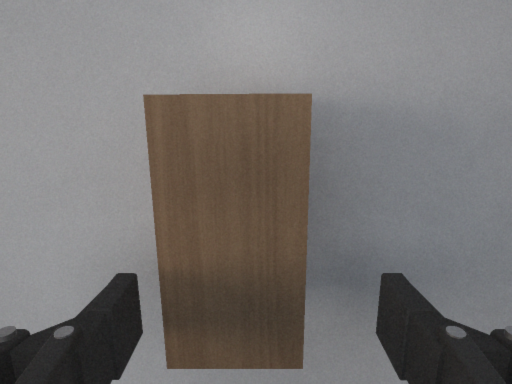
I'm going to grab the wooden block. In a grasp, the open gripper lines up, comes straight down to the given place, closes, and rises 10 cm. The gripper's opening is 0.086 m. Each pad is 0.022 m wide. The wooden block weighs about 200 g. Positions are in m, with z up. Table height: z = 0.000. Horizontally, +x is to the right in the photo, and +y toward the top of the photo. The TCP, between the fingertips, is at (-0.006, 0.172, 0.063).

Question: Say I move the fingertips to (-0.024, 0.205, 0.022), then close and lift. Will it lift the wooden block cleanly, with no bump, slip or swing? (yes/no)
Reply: yes

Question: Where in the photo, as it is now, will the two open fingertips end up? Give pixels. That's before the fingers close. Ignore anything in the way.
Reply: (127, 190) and (315, 189)

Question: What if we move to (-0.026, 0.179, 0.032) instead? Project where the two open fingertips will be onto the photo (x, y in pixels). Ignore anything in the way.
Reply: (118, 252) and (310, 251)

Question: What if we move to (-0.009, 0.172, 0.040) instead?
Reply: (153, 272) and (353, 272)

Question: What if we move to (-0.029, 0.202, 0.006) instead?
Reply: (129, 187) and (299, 186)
